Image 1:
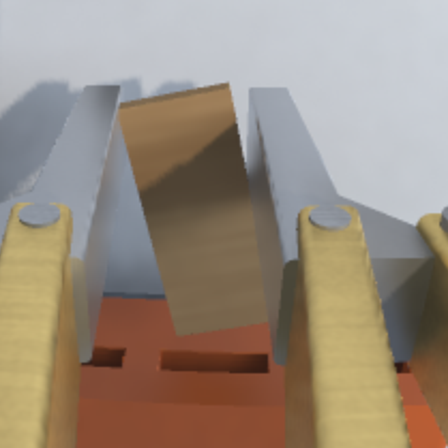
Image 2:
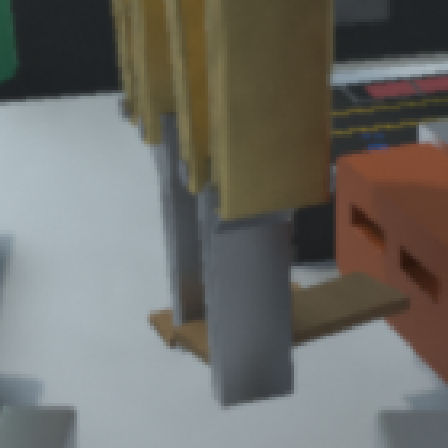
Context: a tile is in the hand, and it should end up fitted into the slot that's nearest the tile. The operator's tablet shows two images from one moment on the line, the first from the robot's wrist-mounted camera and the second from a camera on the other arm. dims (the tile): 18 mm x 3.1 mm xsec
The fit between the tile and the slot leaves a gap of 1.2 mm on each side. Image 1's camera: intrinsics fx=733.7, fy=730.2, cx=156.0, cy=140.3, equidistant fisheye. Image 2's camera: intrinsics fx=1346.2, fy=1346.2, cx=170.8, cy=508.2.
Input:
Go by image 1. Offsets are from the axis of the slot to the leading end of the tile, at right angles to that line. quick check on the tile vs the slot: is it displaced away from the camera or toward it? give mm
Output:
away from the camera, 2.9 mm
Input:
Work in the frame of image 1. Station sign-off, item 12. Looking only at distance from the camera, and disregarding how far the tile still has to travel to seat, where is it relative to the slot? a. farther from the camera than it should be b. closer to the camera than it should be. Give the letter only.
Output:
a
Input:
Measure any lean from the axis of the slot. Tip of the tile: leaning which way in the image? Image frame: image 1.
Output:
Right
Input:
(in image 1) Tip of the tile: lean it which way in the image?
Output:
Left
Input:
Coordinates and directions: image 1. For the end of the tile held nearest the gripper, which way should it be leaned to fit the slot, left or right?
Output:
right
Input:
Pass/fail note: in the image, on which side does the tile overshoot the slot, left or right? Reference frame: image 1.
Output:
Right
